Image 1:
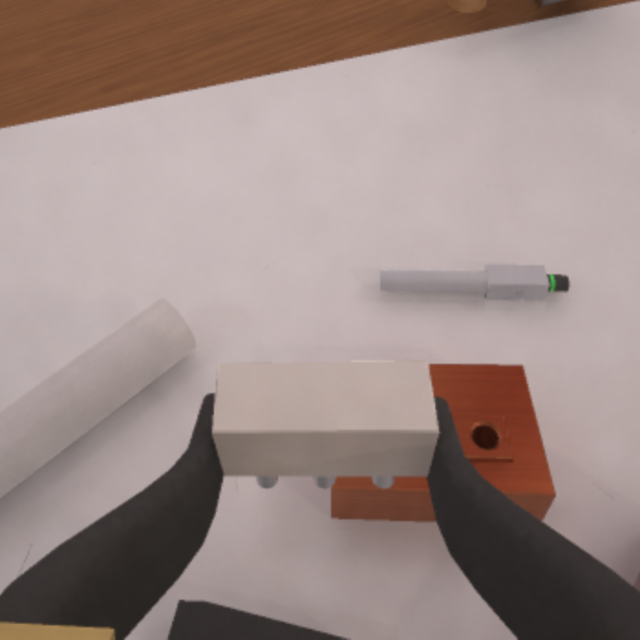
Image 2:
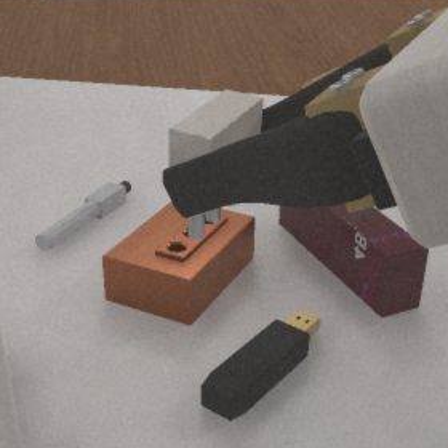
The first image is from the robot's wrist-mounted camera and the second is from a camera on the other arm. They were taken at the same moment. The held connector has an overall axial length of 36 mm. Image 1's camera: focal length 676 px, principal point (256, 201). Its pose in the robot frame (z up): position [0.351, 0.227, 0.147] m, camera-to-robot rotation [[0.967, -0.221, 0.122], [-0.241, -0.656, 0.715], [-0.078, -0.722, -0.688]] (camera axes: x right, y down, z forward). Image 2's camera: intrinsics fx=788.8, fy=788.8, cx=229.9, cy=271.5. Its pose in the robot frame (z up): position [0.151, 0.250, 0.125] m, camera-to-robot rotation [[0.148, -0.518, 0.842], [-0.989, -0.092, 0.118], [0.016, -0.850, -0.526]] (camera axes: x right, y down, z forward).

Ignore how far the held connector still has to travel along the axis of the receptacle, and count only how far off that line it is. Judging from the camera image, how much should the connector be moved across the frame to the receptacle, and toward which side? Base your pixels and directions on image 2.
6.9 mm toward the left
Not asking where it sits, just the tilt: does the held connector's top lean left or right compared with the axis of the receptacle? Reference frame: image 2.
right
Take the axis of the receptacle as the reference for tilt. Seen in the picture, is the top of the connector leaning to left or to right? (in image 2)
right
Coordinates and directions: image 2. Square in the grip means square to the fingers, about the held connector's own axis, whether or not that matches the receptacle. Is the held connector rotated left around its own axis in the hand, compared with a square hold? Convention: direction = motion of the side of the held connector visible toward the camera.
no
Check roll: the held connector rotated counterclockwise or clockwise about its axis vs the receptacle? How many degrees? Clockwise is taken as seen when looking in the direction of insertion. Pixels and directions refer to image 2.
counterclockwise, 1.8°
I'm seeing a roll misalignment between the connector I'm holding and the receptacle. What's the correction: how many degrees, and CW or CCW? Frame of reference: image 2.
1.8° CW
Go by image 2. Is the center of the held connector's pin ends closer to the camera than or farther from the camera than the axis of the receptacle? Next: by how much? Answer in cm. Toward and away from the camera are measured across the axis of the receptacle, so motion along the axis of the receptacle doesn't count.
closer, 3.57 cm
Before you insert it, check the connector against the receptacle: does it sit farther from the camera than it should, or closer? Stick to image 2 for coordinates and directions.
Closer
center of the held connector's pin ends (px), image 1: (324, 477)
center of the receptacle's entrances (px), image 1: (437, 434)
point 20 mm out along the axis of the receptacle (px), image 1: (446, 392)
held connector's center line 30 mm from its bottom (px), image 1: (322, 410)
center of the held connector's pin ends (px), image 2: (213, 218)
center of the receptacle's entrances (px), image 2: (192, 232)
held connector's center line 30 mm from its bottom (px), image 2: (217, 130)
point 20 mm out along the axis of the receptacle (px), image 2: (192, 183)
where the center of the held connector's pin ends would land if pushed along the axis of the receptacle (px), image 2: (212, 284)
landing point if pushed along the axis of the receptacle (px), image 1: (325, 523)
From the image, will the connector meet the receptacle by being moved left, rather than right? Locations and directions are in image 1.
No
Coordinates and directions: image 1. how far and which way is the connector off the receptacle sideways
23.7 mm left
